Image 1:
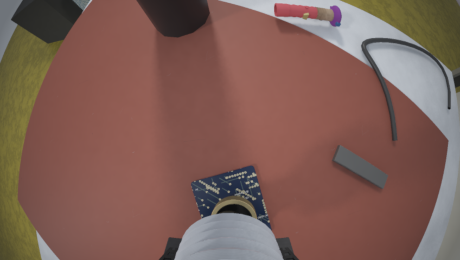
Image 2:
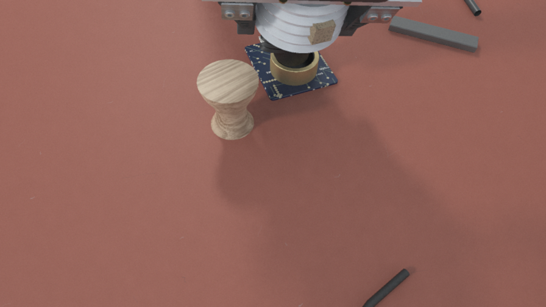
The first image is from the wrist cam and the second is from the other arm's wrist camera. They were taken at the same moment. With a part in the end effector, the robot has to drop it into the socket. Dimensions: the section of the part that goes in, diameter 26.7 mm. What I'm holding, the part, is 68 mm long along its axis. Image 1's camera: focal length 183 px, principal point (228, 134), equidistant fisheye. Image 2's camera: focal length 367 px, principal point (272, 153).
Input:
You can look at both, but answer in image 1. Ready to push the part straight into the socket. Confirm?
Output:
No. Swing the part's back end 5° left and 10° towards the camera, pivoting on its tip. Move the part 3 mm right and 2 mm towards the camera. Then push it straight in.

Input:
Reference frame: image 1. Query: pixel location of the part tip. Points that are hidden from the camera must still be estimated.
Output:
(228, 225)

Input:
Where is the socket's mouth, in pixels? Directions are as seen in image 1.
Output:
(233, 221)

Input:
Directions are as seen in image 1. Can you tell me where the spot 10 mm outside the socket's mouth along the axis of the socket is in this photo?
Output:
(233, 226)

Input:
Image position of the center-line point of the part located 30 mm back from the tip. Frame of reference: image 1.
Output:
(228, 249)

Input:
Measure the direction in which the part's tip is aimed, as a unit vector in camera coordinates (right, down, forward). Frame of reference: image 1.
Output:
[0.00, -0.07, 1.00]

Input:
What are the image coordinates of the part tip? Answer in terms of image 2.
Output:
(290, 52)

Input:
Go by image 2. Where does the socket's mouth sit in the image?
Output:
(294, 54)

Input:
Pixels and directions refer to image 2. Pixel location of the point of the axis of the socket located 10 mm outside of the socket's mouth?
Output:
(295, 43)

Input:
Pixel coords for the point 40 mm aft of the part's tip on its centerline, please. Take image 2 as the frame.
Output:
(299, 10)

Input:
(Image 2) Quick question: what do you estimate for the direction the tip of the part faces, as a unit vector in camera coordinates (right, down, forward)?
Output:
[-0.10, 0.42, 0.90]

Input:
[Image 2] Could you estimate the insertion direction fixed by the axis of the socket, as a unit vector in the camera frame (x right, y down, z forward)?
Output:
[-0.02, 0.57, 0.82]

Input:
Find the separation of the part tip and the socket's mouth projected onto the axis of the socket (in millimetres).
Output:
4 mm

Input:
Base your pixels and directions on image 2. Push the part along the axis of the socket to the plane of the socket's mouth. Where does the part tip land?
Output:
(290, 56)

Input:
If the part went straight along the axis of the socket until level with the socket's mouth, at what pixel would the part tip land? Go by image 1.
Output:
(229, 223)
